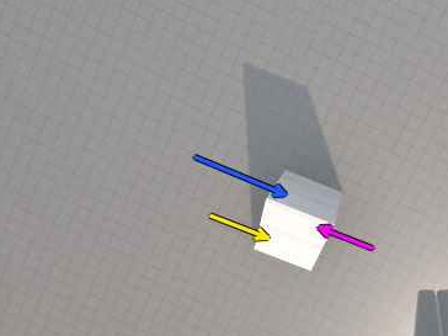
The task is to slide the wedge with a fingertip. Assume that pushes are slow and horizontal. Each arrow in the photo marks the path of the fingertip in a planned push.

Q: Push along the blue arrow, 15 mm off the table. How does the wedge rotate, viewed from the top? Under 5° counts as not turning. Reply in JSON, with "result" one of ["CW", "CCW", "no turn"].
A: {"result": "CW"}

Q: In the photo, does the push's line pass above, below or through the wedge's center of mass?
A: Above it

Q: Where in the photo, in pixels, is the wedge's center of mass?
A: [298, 219]

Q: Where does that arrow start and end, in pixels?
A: From [195, 157] to [284, 194]
